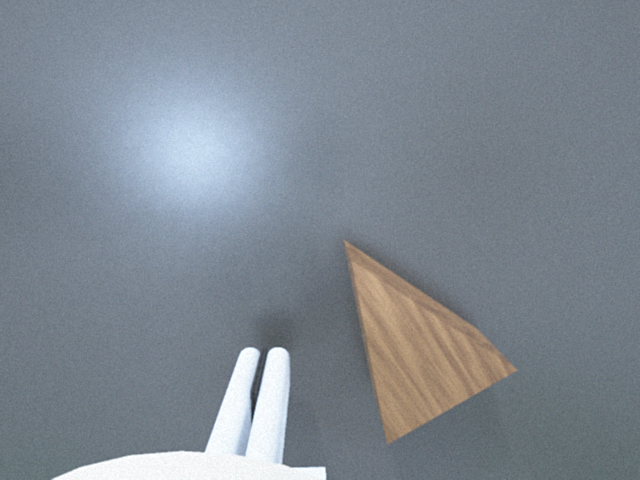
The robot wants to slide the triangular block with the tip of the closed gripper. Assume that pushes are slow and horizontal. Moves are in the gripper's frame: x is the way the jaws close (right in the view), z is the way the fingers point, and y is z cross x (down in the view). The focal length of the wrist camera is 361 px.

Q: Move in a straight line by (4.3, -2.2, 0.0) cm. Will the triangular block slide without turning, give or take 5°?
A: No.

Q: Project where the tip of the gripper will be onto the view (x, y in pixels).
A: (385, 312)

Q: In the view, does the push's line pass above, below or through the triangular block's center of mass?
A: Above it

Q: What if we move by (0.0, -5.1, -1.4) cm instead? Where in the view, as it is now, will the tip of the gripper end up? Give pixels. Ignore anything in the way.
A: (254, 240)
